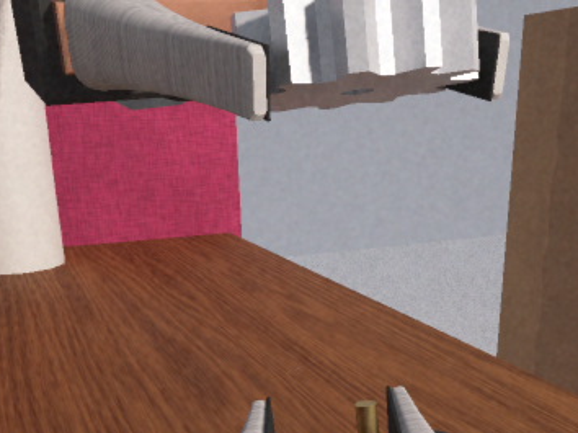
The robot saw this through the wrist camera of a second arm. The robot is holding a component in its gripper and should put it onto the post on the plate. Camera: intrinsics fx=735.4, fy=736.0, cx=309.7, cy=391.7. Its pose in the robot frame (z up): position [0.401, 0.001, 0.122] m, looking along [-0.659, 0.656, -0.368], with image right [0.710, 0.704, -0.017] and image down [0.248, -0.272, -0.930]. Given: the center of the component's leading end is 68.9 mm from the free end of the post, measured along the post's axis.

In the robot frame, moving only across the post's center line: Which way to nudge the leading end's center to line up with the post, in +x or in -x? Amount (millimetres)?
-x, 5.5 mm
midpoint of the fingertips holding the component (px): (389, 75)

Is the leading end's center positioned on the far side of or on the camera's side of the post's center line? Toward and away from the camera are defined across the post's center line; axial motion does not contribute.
camera's side

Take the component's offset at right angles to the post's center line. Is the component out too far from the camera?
No
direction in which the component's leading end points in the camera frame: [0.11, 0.96, 0.25]
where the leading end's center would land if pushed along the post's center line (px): (385, 406)
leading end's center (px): (357, 91)

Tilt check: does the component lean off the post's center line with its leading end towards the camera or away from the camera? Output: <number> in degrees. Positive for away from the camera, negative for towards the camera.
-1.6
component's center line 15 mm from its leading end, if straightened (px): (350, 12)

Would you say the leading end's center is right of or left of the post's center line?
right

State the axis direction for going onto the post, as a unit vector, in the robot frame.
[0.13, 0.00, -0.99]
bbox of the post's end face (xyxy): [354, 400, 376, 407]

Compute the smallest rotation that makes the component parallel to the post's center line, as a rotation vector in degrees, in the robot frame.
[1, 1, 0]
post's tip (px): (365, 403)
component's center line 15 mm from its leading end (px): (350, 13)
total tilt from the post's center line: 1.6°
